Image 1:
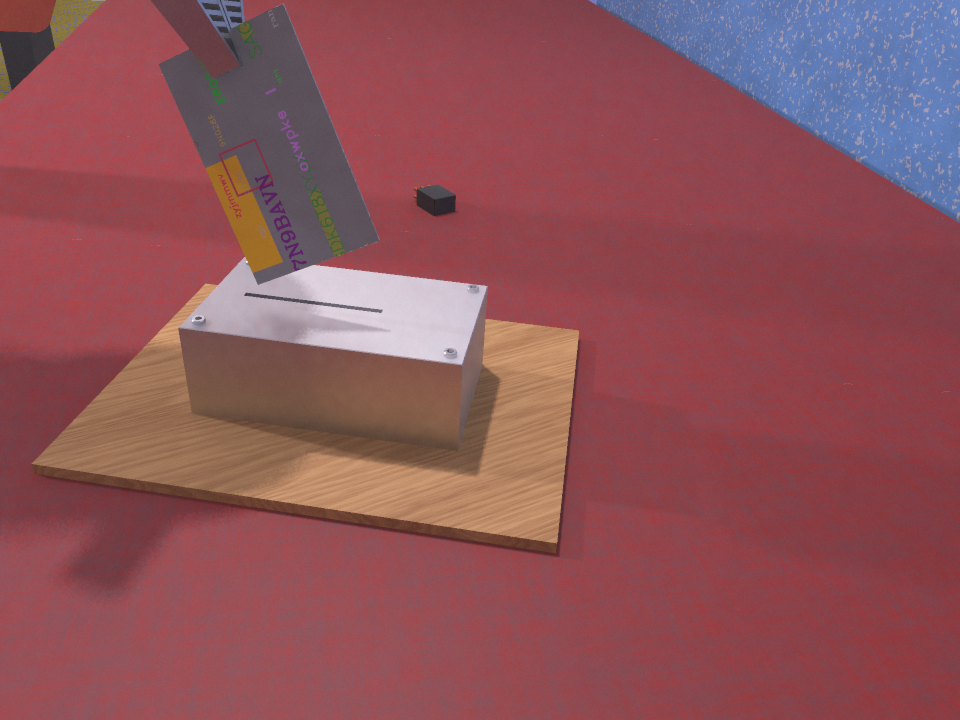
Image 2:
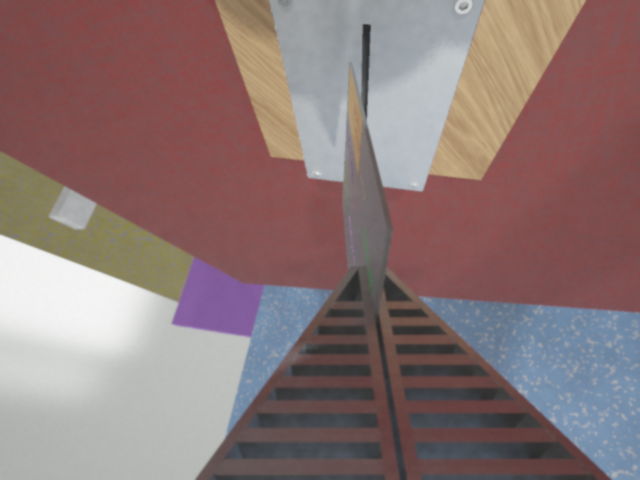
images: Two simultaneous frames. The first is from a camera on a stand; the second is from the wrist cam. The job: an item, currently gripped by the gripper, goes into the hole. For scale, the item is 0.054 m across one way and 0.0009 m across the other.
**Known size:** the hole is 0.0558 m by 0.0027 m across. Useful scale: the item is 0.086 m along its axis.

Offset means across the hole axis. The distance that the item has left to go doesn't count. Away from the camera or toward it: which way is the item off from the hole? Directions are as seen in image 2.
away

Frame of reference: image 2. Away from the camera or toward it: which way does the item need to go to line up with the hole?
toward

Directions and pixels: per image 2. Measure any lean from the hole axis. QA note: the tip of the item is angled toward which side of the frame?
Left

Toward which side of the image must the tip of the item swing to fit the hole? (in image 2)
Right

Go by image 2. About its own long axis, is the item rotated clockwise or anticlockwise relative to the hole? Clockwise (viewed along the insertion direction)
clockwise

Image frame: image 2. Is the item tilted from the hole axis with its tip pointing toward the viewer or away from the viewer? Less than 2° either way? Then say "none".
away

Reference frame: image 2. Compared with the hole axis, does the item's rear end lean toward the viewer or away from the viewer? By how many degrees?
28.1° toward
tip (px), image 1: (317, 263)
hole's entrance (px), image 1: (313, 302)
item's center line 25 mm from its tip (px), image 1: (290, 200)
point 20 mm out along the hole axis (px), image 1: (310, 256)
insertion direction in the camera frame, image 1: [-0.06, 0.84, 0.53]
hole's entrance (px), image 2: (364, 93)
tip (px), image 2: (346, 140)
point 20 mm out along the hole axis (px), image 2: (356, 135)
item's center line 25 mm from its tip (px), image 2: (350, 174)
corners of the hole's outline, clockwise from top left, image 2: (362, 23), (371, 24), (366, 140), (360, 140)
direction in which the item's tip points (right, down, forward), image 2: [0.00, -0.65, 0.76]
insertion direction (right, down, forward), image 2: [0.19, -0.91, 0.37]
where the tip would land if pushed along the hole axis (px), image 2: (354, 100)
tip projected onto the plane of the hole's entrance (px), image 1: (319, 308)

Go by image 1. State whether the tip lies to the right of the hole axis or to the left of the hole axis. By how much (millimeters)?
3 mm right

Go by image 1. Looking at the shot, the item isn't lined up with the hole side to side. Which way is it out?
Right

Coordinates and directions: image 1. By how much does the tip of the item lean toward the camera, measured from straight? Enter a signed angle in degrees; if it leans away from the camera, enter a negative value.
21.9°

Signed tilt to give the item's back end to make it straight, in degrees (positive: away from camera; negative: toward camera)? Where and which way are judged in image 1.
-21.9°

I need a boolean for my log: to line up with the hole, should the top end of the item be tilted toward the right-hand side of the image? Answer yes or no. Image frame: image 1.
yes

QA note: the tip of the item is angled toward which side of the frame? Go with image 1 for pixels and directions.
Right
